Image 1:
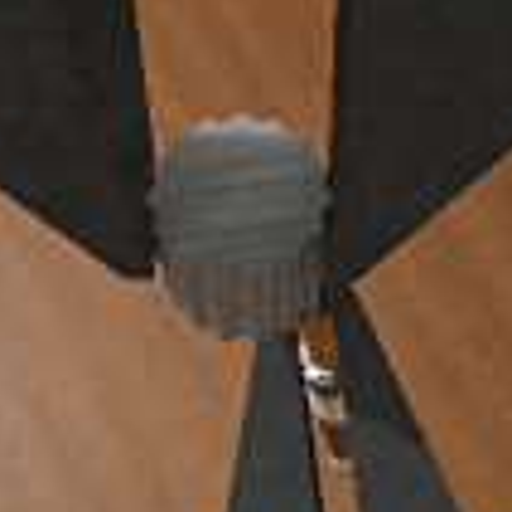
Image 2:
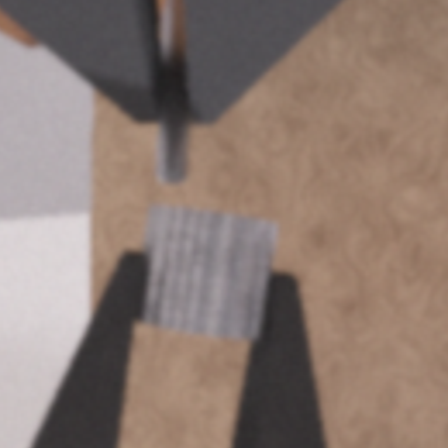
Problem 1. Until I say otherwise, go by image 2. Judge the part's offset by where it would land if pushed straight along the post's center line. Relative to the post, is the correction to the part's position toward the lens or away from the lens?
Away from the lens
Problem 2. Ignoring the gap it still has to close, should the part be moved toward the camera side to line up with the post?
No
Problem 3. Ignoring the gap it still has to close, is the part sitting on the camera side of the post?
Yes
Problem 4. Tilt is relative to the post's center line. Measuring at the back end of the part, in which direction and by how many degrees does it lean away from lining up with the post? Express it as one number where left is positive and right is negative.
+6.2°
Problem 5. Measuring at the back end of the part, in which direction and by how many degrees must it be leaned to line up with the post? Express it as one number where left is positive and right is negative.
-6.2°
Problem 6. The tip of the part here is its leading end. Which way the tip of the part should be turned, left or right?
It should be turned to the left.
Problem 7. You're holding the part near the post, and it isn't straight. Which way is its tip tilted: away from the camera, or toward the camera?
toward
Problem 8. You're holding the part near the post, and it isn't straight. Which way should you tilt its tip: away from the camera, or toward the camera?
away
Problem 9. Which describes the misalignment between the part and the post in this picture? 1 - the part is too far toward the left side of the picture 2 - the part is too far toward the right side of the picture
2
